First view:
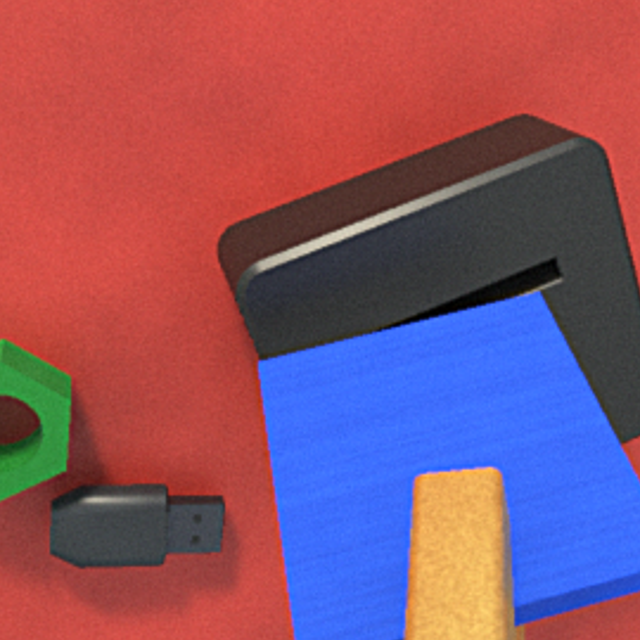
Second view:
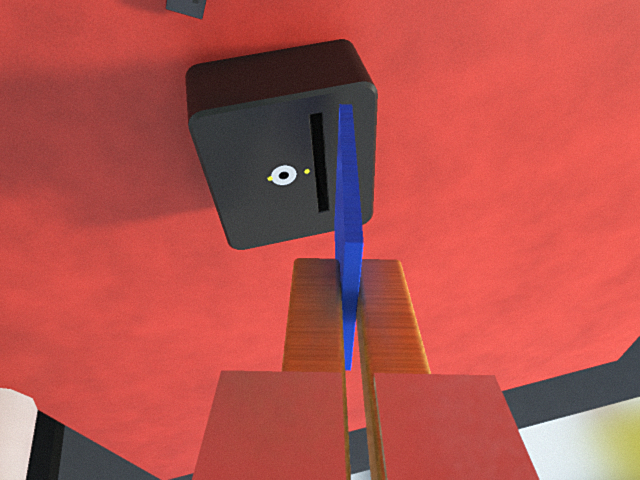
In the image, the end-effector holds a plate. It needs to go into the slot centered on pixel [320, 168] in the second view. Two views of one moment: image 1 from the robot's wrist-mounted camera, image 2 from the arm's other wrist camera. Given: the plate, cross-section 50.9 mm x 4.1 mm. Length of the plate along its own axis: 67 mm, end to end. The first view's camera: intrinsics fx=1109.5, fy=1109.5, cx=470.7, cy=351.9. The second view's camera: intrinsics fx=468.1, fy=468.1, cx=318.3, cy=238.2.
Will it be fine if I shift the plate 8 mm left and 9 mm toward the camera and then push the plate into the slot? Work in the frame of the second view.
Not yet. That move goes the wrong way. Swing the plate's back end 10° right and 11° away from the camera, pivoting on its leading end. Twist it 5° counterclockwise, as seen from its back end. Shift the plate 8 mm left and 9 mm away from the camera. Then guide it straight in.
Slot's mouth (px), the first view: x=440, y=317
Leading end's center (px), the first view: x=402, y=335
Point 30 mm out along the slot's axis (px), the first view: x=492, y=372
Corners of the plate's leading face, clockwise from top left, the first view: x=257, y=361, x=538, y=291, x=541, y=310, x=263, y=379
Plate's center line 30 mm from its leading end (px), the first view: x=436, y=442
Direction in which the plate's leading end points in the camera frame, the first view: [-0.23, -0.57, 0.79]
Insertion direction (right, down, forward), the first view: [-0.32, -0.34, 0.89]
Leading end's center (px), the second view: x=342, y=169
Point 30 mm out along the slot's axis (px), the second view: x=338, y=223
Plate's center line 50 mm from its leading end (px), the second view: x=346, y=268
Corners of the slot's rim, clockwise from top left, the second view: x=309, y=115, x=322, y=113, x=328, y=210, x=318, y=212
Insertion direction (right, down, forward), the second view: [-0.21, -0.75, 0.63]
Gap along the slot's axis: 14 mm
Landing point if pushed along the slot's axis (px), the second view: x=333, y=145
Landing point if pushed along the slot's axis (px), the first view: x=382, y=311
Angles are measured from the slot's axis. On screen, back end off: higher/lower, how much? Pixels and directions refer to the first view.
Lower, 14°
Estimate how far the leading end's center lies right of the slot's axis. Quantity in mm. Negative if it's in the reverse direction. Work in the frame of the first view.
-11
